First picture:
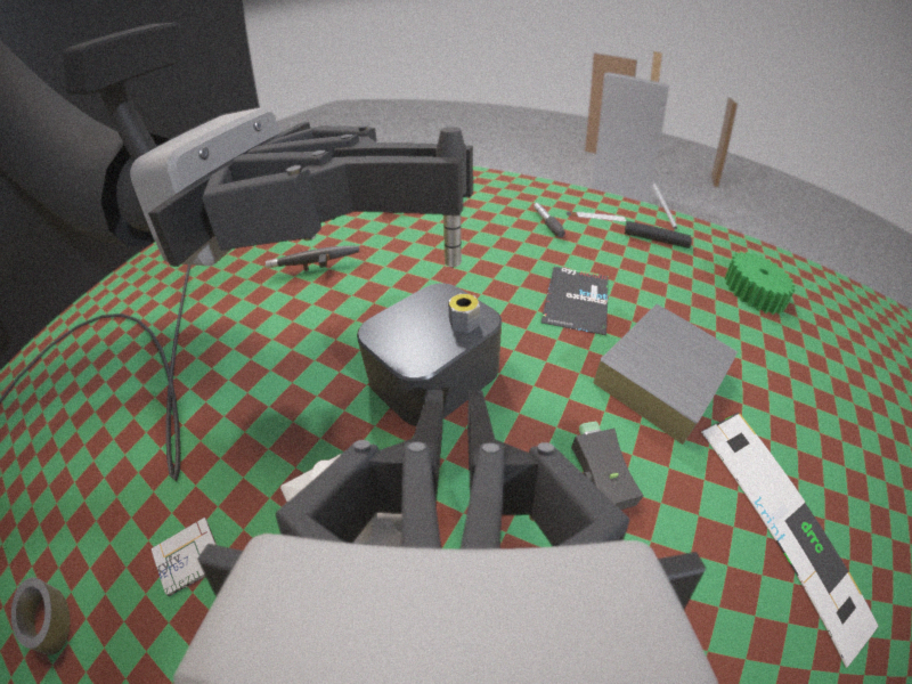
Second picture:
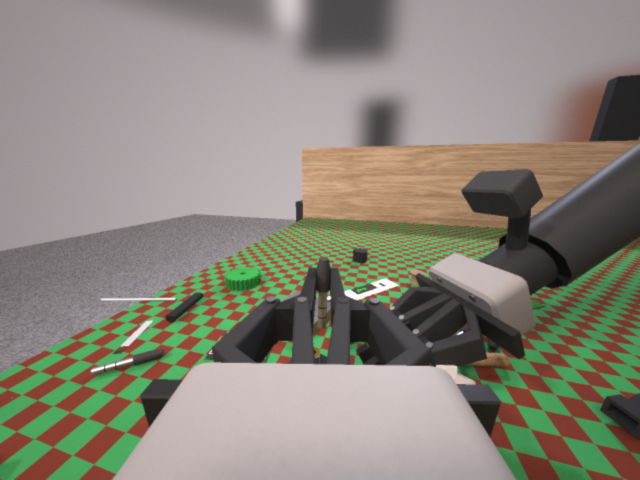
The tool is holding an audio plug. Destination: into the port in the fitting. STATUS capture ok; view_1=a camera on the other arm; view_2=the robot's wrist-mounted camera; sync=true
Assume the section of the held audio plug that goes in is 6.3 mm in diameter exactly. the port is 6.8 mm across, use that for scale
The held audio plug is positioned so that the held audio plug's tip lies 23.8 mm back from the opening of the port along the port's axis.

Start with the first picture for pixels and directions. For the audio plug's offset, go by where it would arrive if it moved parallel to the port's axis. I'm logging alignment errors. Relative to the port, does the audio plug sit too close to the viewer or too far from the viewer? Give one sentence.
It sits too close to the viewer.

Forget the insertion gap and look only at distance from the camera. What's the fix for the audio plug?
Move it away from the camera.

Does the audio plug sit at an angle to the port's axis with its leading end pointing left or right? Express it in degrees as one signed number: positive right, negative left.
-1

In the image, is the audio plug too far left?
Yes

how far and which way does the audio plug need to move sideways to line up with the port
3.9 mm right

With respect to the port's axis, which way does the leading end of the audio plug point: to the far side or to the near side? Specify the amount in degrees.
Far side, 1 degree
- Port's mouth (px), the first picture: (463, 302)
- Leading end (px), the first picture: (453, 264)
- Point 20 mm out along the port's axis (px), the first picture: (462, 262)
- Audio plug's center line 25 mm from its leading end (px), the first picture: (452, 204)
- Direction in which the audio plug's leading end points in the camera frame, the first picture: [0.01, 0.71, 0.71]
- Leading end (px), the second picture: (321, 327)
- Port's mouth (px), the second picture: (311, 352)
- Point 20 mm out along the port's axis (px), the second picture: (311, 329)
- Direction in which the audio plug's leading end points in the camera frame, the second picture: [-0.03, 0.97, 0.25]
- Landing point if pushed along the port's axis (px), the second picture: (321, 354)
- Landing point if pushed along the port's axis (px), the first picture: (454, 313)

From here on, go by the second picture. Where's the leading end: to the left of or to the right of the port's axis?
Right
